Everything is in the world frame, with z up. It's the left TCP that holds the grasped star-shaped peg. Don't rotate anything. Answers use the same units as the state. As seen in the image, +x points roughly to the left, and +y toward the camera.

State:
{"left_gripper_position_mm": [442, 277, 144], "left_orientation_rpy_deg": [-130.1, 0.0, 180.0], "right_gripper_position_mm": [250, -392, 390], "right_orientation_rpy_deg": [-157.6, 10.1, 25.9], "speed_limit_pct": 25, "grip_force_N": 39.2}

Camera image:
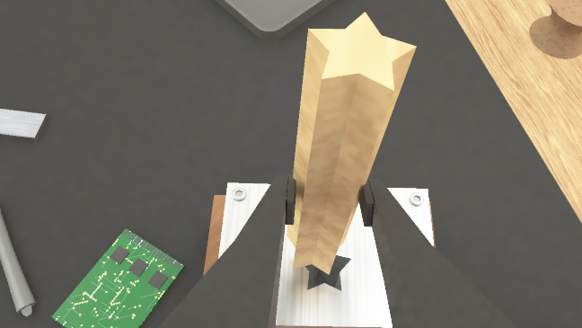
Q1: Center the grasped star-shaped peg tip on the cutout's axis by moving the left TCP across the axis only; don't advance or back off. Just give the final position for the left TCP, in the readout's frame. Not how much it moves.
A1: [437, 280, 144]

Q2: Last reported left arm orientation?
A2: [-130.1, 0.0, 180.0]
